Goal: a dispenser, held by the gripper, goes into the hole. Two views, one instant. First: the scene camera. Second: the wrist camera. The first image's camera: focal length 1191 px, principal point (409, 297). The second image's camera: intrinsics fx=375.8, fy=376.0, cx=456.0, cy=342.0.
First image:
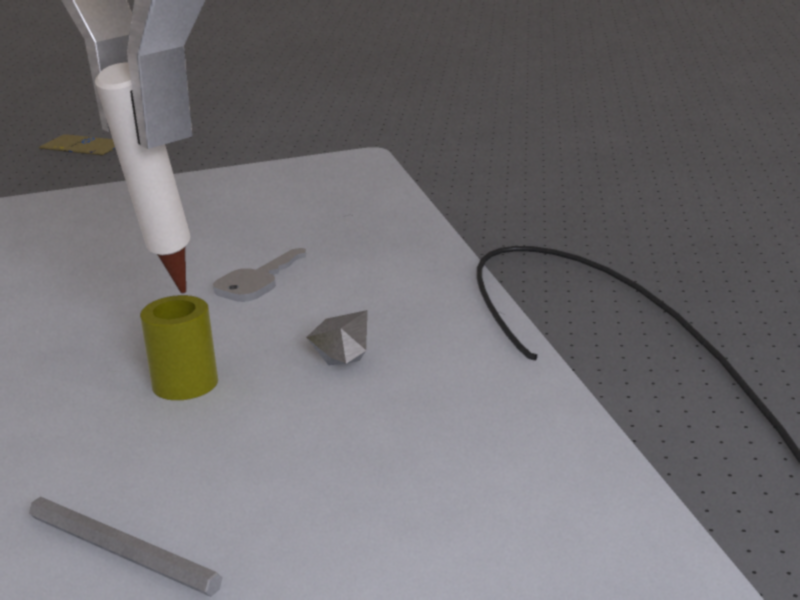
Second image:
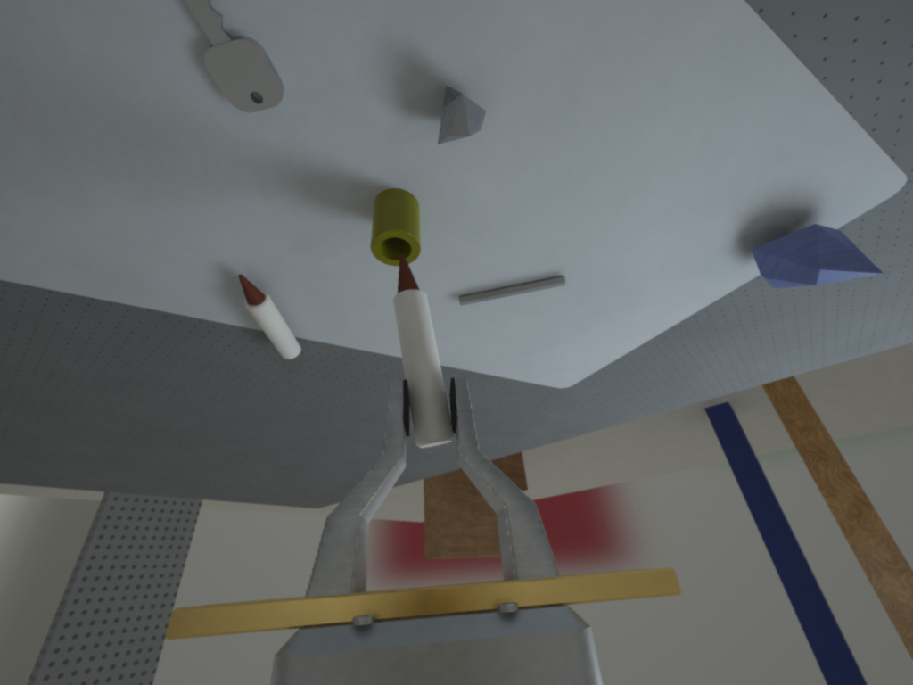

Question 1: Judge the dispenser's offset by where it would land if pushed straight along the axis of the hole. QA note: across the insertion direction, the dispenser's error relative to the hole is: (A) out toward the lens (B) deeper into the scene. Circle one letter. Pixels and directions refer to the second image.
A
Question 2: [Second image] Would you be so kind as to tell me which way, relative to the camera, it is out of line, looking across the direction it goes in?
Toward the camera
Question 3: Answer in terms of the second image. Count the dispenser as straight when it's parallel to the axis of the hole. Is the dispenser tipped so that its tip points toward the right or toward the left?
Its tip points toward the left.
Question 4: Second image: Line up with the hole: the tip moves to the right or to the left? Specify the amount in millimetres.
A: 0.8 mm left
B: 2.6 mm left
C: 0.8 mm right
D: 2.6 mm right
B
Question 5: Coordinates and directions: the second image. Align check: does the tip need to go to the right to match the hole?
No
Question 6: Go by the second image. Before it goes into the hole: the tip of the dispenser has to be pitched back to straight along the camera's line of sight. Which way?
Away from the lens
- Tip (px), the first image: (183, 291)
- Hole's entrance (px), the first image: (174, 309)
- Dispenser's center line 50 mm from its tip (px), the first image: (143, 157)
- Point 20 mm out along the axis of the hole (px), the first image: (165, 251)
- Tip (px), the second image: (402, 255)
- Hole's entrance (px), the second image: (395, 249)
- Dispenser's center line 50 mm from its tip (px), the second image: (422, 370)
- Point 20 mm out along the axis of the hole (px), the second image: (395, 285)
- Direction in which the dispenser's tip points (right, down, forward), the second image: [-0.20, -0.92, 0.33]
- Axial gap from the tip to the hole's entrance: 6.3 mm
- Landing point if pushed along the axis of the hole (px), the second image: (402, 244)
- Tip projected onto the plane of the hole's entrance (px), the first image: (185, 309)
